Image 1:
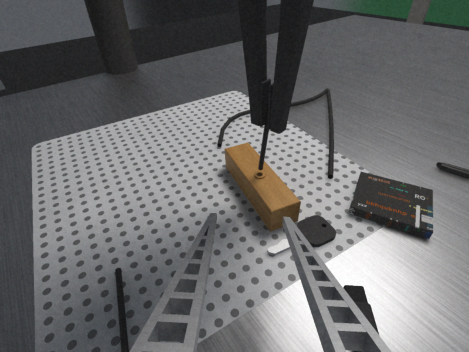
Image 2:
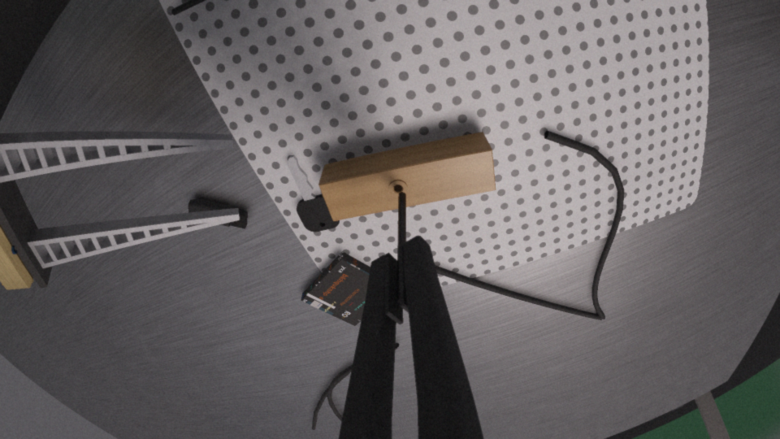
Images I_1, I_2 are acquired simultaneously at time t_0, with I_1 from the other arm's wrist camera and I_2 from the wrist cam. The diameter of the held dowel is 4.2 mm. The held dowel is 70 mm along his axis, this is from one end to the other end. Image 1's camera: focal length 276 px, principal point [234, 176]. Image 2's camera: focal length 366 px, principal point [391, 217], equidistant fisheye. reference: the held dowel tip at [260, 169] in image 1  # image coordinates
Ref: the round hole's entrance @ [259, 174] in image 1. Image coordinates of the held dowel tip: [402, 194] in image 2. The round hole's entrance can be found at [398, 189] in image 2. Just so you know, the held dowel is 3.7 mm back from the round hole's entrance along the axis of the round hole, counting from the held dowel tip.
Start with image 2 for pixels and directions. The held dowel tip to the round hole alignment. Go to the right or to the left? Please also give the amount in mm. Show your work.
Tip at [402, 194], round hole at [398, 189]
Gap along the axis ≈ 3.7 mm
Pushed straight in, it lands at [402, 190]
Its miss has a component of 3.9 px to the right
Scale that way ≈ 1.81 px/mm
Offset = 3.9 / 1.81 = 2.2 mm
Answer: 2.2 mm left

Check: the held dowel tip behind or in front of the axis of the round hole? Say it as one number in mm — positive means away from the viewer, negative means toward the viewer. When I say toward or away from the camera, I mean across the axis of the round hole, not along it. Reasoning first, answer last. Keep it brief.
Image 2: tip at [402, 194], round hole at [398, 189]
Image 1: tip at [260, 169], round hole at [259, 174]
Let g be the gap along the axis, d the offset away from image 2's camera, and s the offset to the right in image 2
s ≈ 2.2 mm
In image 2 it looks 3.0 mm out along the axis: 0.54 g + 0.84 d - 0.01 s = 3.0
In image 1 it looks 4.4 mm out along the axis: 0.78 g + 0.19 d + 0.6 s = 4.4
Solving: g = 3.6 mm, d = 1.3 mm
Answer: +1.3

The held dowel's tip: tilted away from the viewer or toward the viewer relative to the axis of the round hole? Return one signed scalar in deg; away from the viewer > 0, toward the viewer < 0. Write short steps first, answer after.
Tip at [402, 194]
30 mm back along its center line: [402, 233]
If it were straight, that would be at [403, 228]
The difference has a component of 4.6 px away from the viewer
At about 1.62 px/mm, that's 4.6 / 1.62 = 2.8 mm
Its rear end leans asin(2.8 / 30) = 5° that way, so its tip points toward the viewer
Answer: -5

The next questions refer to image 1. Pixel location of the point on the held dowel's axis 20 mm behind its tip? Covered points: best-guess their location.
[263, 150]

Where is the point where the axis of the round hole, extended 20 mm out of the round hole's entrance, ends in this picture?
[260, 155]

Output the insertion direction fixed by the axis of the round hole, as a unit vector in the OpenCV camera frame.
[0.04, 0.77, 0.63]

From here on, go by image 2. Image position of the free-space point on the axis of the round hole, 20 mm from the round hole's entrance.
[398, 210]

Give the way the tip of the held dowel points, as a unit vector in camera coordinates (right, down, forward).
[0.02, -0.67, 0.74]

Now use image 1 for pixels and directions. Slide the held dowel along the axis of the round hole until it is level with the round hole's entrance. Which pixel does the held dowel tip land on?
[260, 172]
